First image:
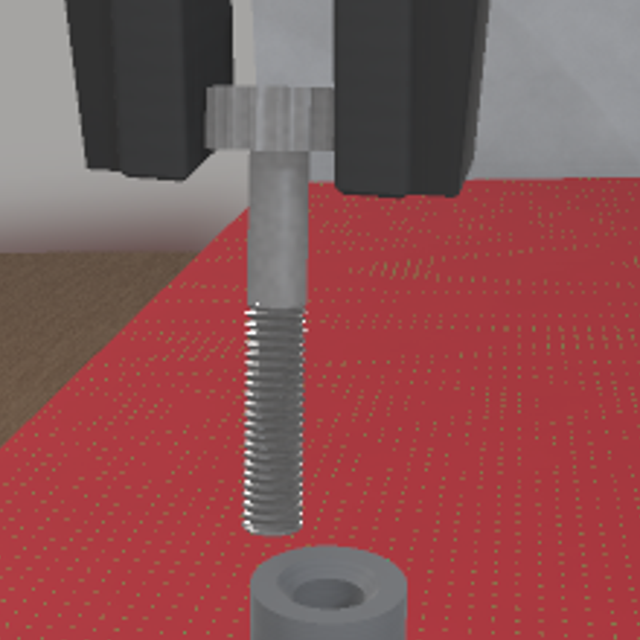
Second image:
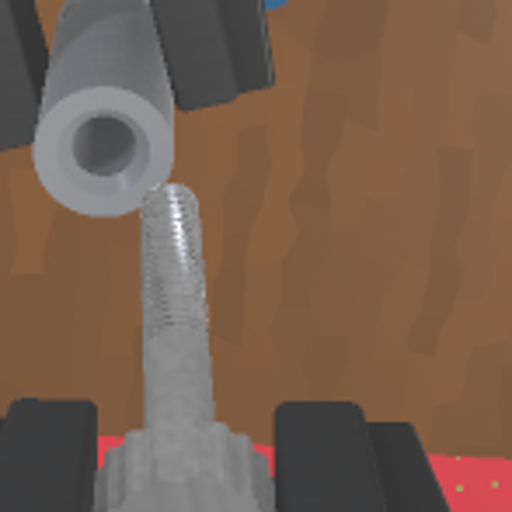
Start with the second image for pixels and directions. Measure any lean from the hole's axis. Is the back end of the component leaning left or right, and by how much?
Right, 2°
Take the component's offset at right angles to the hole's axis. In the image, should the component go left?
Yes
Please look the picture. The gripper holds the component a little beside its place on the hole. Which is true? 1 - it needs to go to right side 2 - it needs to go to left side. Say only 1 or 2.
2
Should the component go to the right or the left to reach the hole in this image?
The left
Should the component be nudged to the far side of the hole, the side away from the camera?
No
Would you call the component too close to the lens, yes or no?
No
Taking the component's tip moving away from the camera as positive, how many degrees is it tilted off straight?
-8°
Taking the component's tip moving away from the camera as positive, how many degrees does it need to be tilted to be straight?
8°
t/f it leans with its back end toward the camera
false
